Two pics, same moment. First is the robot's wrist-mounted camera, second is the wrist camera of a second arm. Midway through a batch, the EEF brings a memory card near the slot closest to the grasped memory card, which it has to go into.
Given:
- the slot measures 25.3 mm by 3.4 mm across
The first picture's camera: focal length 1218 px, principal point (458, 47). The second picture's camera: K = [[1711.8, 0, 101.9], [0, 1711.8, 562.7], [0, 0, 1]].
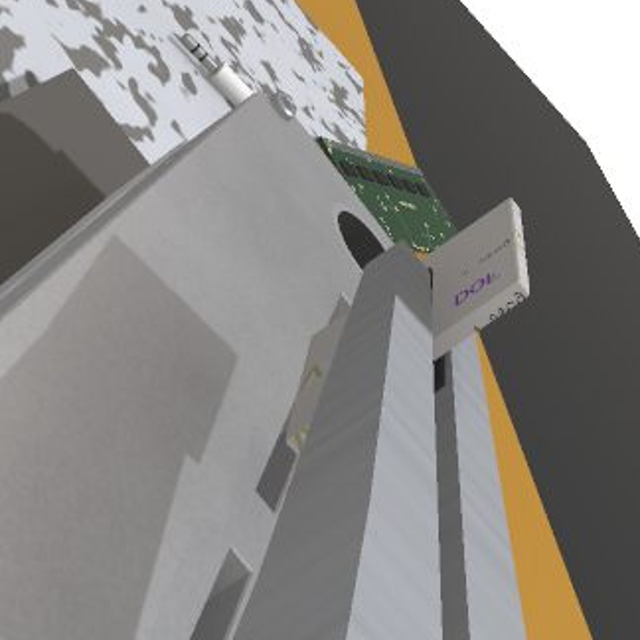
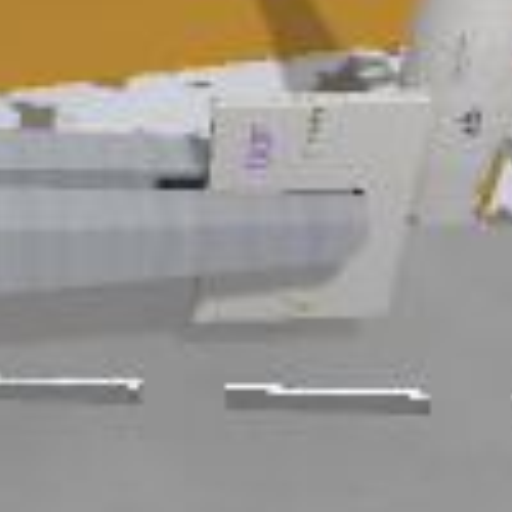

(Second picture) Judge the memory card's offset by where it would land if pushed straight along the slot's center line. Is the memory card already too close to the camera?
No
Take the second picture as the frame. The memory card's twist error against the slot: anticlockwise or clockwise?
The twist error is anticlockwise.
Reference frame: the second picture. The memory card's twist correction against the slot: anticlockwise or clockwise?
The twist correction is clockwise.
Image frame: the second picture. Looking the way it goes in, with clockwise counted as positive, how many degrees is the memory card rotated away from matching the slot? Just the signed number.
-6
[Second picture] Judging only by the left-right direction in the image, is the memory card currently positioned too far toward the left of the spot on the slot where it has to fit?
Yes
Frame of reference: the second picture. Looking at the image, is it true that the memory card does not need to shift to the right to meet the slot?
No
